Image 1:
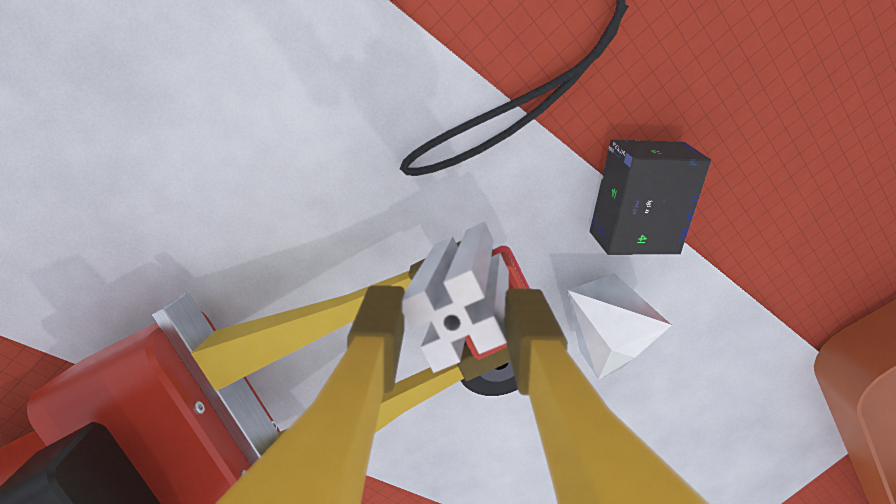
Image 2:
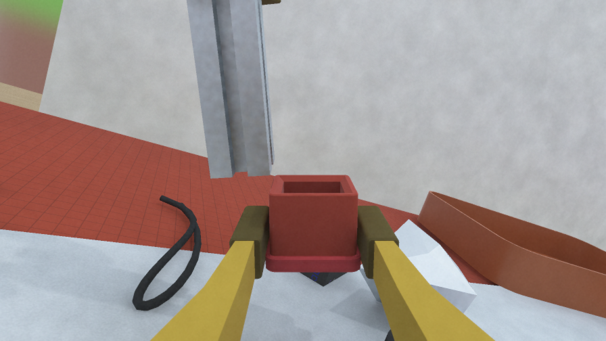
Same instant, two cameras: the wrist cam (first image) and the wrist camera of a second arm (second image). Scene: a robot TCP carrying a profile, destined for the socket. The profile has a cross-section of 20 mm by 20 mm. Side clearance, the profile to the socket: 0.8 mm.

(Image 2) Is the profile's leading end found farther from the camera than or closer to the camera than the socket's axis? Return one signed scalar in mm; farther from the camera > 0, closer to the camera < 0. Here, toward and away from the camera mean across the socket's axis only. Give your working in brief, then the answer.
Image 2: leading end at x=244, y=168, socket at x=312, y=183
Image 1: leading end at x=471, y=257, socket at x=493, y=313
Let g be the gap along the axis, d the offset away from image 2's camera, and s the offset to the right in image 2
s ≈ -24.1 mm
In image 2 it looks 5.4 mm out along the axis: 0.97 g + 0.24 d + 0.02 s = 5.4
In image 1 it looks -3.5 mm across the axis (right is positive): 0.95 d + 0.3 s = -3.5
Solving: g = 5.1 mm, d = 3.9 mm
Final answer: 3.9
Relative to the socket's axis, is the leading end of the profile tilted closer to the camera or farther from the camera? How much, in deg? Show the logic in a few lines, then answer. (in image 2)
Leading end at x=244, y=168
50 mm back along its center line: x=228, y=19
If it were straight, that would be at x=240, y=20
The difference has a component of 2.5 px closer to the camera
At about 0.59 px/mm, that's 2.5 / 0.59 = 4.2 mm
Its tail end leans asin(4.2 / 50) = 5° that way, so its leading end points farther from the camera
Final answer: farther, 5°
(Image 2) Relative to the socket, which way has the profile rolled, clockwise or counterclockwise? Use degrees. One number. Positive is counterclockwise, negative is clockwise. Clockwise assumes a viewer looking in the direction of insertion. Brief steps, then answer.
Across its leading end, its midline runs from x=217, y=169 to x=272, y=166
Matched to the socket, that would run from x=216, y=169 to x=272, y=166
So it's rolled about 1° clockwise
Final answer: -1
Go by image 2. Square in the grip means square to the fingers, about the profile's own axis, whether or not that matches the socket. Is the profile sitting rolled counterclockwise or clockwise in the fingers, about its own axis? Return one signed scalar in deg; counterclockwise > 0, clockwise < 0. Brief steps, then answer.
Across its leading end, its midline runs from x=217, y=169 to x=272, y=166
Square in the fingers, that would run from x=222, y=165 to x=268, y=170
So it's rolled about 27° counterclockwise
Final answer: 27
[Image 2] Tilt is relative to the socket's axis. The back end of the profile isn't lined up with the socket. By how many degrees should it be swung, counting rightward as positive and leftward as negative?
+4°
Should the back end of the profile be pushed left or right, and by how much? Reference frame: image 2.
Right, 4°
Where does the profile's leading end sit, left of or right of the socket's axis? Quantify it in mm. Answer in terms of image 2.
left, 24.1 mm
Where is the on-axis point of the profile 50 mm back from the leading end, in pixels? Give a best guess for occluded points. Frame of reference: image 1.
x=458, y=299
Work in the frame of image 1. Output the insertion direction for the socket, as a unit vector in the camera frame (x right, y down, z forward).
[0.00, -0.24, 0.97]
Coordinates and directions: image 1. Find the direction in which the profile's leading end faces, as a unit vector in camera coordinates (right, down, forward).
[0.11, -0.22, 0.97]
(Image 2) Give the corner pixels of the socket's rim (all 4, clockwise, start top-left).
x=283, y=176, x=340, y=176, x=346, y=191, x=280, y=191
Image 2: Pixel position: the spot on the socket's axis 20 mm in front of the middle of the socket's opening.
x=312, y=127
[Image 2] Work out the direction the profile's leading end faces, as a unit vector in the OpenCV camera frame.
[0.06, 0.95, 0.30]
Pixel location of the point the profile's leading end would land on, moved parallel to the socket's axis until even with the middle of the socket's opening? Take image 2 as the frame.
x=245, y=182
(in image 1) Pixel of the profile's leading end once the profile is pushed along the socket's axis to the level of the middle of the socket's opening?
x=470, y=254
